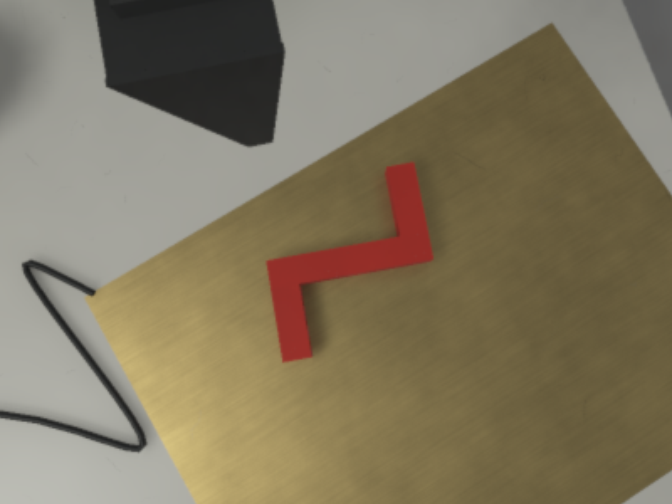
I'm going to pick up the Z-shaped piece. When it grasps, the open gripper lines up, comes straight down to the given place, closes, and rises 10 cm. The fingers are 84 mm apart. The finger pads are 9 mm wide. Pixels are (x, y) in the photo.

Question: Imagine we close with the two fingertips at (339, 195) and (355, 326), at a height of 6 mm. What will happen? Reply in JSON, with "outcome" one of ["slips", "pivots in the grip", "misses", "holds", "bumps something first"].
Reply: {"outcome": "holds"}
